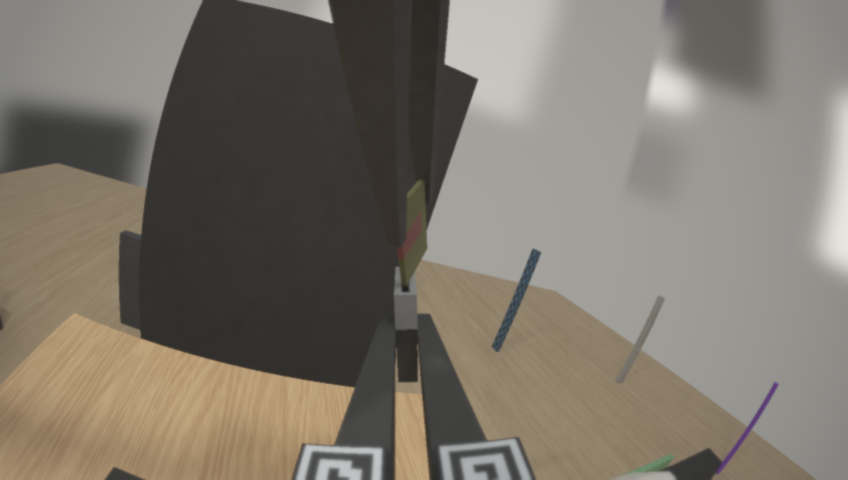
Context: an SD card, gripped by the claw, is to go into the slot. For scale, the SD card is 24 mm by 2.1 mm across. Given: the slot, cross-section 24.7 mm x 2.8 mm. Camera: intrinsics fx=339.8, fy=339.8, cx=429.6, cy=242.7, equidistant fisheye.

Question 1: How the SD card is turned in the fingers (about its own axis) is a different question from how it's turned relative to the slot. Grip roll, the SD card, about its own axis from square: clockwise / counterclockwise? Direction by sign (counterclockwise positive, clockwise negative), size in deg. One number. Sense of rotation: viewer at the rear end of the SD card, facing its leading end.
-1

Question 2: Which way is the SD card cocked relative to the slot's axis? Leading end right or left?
right

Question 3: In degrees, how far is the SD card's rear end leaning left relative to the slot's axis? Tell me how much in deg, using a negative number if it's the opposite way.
3

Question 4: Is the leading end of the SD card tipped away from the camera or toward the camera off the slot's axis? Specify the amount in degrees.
away, 21 degrees

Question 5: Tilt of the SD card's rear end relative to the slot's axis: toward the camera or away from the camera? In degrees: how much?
toward, 21 degrees

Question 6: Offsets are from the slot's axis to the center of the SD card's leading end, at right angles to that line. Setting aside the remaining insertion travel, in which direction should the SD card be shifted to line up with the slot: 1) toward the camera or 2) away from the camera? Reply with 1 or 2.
1

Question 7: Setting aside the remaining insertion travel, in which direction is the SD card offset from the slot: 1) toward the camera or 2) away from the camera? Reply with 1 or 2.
2

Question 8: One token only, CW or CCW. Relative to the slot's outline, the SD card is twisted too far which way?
CW

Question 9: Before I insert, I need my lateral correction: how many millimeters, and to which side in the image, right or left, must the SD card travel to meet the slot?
4.0 mm, left

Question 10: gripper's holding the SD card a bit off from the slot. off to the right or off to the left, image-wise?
to the right

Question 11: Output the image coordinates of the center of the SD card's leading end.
(415, 266)

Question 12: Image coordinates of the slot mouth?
(405, 279)

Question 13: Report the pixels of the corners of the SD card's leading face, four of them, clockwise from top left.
(422, 248), (427, 248), (406, 286), (401, 285)

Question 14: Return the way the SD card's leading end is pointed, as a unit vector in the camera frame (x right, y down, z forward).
[0.03, 0.81, 0.59]

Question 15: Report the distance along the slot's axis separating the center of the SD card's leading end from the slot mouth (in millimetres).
4.4 mm

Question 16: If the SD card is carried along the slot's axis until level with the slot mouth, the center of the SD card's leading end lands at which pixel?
(415, 276)
